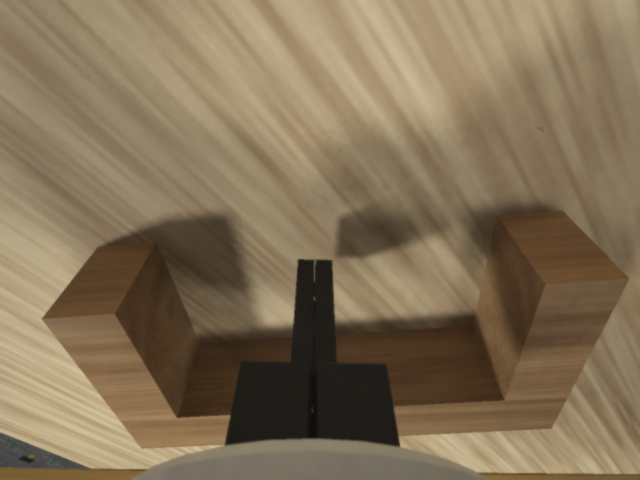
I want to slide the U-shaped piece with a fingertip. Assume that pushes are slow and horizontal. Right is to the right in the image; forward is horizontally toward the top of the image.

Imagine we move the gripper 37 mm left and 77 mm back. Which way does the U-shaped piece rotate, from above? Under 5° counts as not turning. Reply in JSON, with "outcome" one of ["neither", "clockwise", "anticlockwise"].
{"outcome": "anticlockwise"}

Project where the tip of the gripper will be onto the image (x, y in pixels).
(233, 404)

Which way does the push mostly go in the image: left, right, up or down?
down

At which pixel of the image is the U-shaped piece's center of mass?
(334, 360)
